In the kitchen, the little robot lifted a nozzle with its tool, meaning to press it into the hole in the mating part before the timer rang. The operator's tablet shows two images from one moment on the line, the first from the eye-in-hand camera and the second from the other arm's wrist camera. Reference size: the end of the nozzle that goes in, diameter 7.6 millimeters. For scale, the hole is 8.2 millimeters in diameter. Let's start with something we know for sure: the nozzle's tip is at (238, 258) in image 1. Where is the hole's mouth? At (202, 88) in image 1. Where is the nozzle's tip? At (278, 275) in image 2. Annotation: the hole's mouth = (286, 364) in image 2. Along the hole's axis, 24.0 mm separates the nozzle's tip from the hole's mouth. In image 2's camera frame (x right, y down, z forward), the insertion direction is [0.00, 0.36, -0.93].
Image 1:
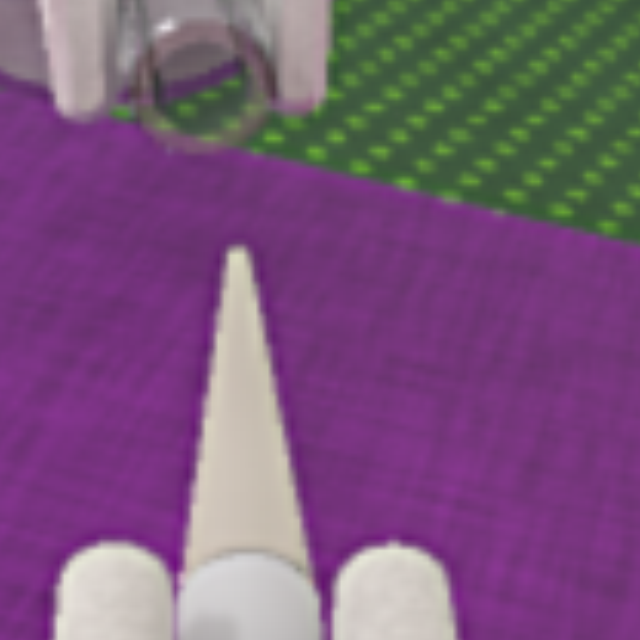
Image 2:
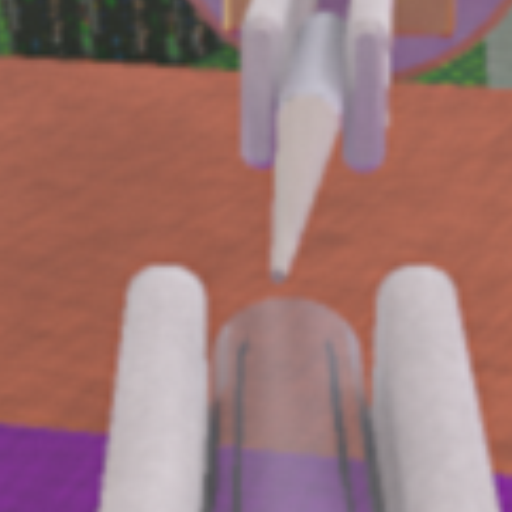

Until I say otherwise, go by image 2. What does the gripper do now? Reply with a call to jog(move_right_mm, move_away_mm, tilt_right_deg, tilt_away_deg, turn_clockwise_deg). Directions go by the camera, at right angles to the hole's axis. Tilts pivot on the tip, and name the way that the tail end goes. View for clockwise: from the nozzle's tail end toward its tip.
jog(0.4, -2.4, -6, 2, 0)
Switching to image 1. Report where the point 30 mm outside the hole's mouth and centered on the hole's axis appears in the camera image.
(244, 268)
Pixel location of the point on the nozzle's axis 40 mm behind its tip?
(246, 568)
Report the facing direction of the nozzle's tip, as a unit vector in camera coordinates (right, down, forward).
[0.00, -0.53, 0.85]
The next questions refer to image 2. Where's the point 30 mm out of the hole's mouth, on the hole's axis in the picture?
(280, 230)
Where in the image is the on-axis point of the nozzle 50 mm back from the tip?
(311, 106)
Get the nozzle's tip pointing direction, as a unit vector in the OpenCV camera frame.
[-0.10, 0.40, -0.91]
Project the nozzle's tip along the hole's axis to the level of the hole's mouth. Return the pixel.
(282, 390)
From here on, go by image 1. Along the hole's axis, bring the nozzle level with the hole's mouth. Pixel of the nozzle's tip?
(205, 116)
